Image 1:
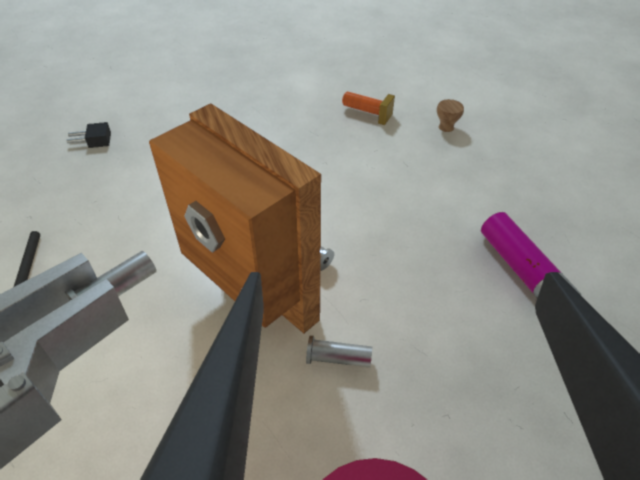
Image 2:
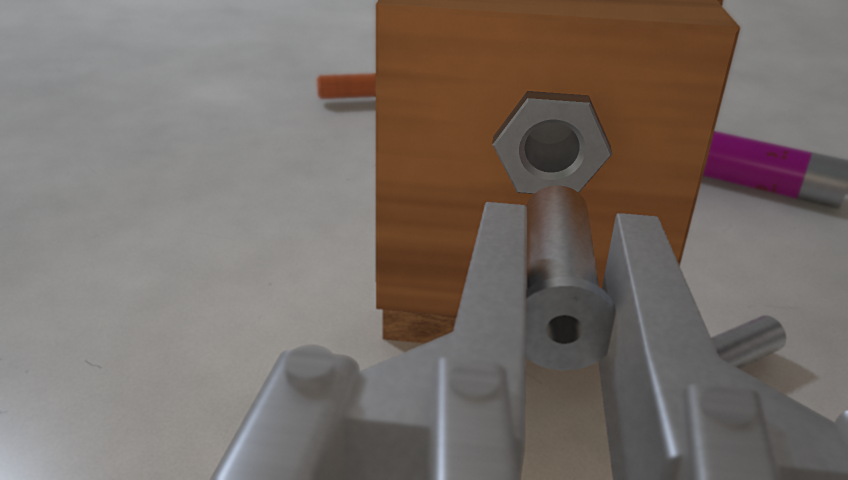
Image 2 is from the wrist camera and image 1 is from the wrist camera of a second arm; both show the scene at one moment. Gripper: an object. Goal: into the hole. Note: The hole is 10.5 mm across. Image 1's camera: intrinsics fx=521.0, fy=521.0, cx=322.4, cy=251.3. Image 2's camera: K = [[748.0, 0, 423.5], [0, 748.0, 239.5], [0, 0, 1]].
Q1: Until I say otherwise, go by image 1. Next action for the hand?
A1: It's lined up and straight, so guide it straight in.
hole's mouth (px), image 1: (200, 229)
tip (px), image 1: (148, 261)
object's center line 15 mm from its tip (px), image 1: (114, 282)
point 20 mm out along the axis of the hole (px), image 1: (159, 255)
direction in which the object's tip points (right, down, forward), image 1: [0.70, -0.53, 0.48]
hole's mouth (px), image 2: (552, 150)
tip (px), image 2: (556, 213)
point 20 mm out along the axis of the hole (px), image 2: (555, 199)
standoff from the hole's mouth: 24.8 mm
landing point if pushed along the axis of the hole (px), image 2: (552, 150)
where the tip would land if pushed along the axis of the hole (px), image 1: (200, 229)

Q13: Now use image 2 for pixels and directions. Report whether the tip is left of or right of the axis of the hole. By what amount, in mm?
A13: 0.0 mm
